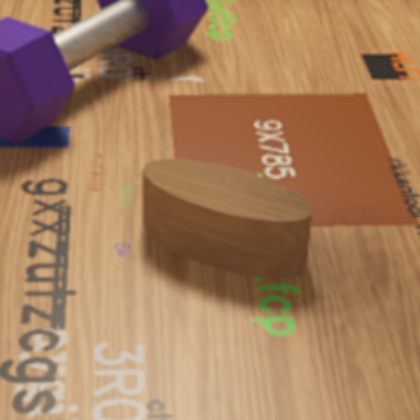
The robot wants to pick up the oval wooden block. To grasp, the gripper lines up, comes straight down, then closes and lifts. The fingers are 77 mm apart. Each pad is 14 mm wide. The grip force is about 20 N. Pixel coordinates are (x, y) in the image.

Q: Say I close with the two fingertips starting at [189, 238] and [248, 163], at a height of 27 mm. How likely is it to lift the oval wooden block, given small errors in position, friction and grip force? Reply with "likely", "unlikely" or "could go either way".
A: likely
